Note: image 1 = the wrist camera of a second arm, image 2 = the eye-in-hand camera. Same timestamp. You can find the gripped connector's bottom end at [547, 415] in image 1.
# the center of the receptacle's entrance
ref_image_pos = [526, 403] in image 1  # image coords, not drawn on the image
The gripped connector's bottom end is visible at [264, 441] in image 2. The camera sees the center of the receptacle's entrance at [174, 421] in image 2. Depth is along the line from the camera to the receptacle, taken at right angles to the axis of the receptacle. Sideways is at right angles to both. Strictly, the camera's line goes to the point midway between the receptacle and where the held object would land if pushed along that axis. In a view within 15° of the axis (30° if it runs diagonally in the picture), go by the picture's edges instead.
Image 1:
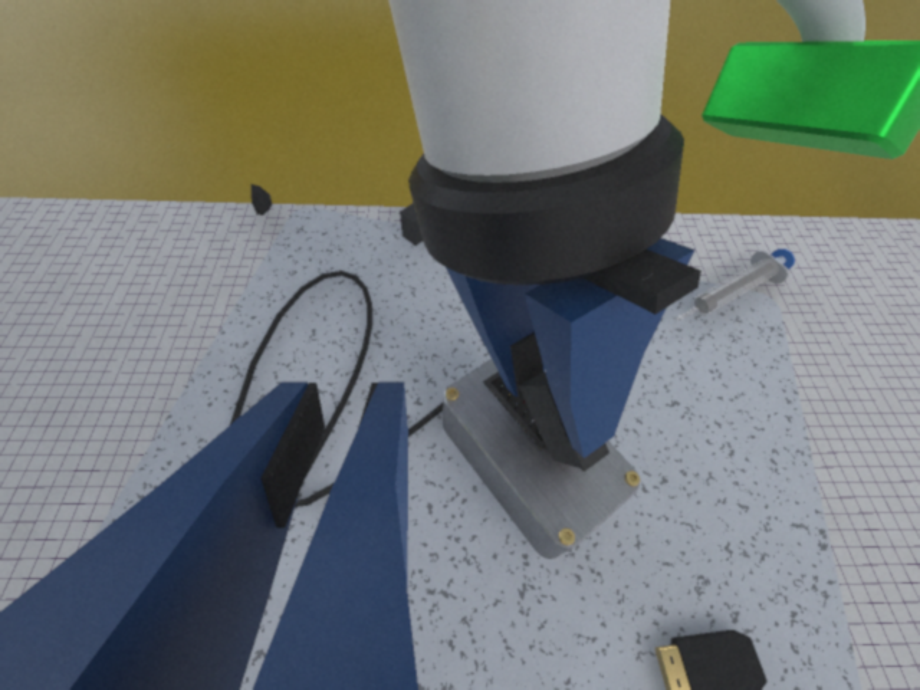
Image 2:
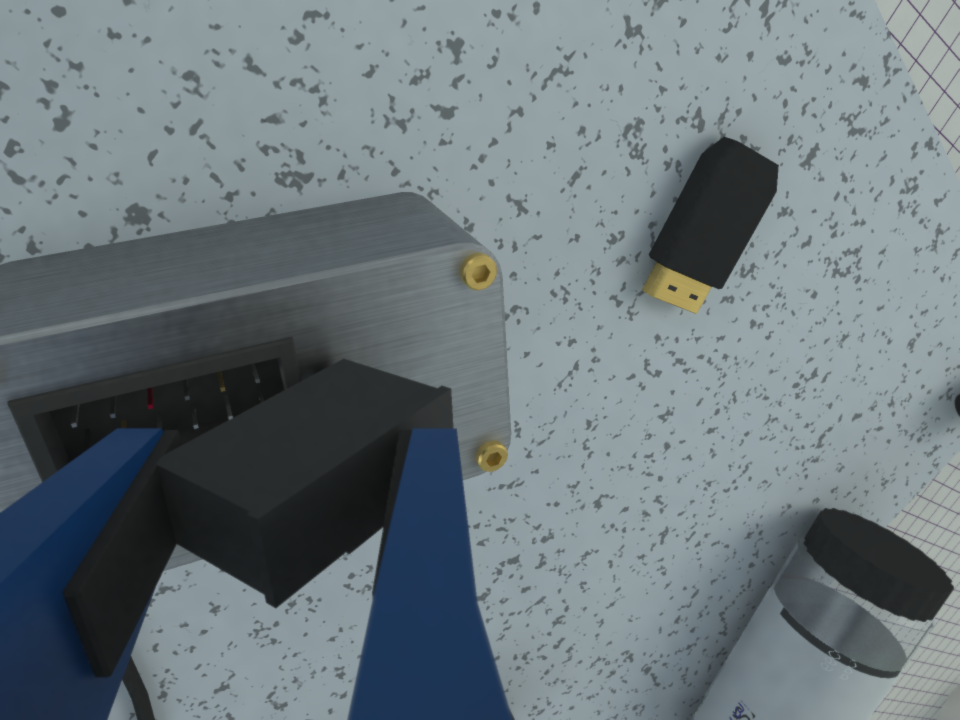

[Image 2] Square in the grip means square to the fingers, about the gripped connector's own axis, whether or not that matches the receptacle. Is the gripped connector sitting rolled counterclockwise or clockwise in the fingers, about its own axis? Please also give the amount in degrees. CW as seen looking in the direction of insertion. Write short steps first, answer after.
Across its leading end, its midline runs from [161, 502] to [346, 393]
Square in the fingers, that would run from [159, 496] to [347, 398]
So it's rolled about 3° counterclockwise
Final answer: Counterclockwise, 3°
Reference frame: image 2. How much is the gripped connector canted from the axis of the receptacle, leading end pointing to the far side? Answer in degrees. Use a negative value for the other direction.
3
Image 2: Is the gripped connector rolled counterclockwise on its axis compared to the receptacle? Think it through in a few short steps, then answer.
Across its leading end, its midline runs from [161, 502] to [346, 393]
Matched to the receptacle, that would run from [163, 508] to [346, 387]
So it's rolled about 3° clockwise
Final answer: No
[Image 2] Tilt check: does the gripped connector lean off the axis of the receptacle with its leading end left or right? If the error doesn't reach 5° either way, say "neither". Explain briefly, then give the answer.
Leading end at [264, 441]
20 mm back along its center line: [352, 479]
If it were straight, that would be at [284, 513]
The difference has a component of 75.4 px right
At about 6.91 px/mm, that's 75.4 / 6.91 = 10.9 mm
Its tail end leans asin(10.9 / 20) = 33° that way, so its leading end points left
Final answer: Left
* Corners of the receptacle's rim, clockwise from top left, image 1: [490, 382], [512, 367], [563, 424], [541, 441]
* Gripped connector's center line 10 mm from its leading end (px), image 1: [559, 417]
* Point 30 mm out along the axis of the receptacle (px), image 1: [537, 374]
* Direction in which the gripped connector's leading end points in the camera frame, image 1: [-0.37, 0.07, 0.93]
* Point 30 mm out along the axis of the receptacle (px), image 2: [183, 528]
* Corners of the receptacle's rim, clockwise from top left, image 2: [33, 414], [280, 357], [295, 426], [64, 487]
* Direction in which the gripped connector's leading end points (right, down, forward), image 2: [-0.82, -0.23, 0.52]
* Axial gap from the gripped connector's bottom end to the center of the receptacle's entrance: 11.6 mm
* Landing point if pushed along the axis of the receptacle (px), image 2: [255, 407]
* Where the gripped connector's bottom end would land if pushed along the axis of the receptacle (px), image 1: [542, 424]
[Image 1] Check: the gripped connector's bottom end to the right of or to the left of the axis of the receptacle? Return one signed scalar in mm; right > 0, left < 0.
11.5
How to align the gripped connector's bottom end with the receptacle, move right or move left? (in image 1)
Left
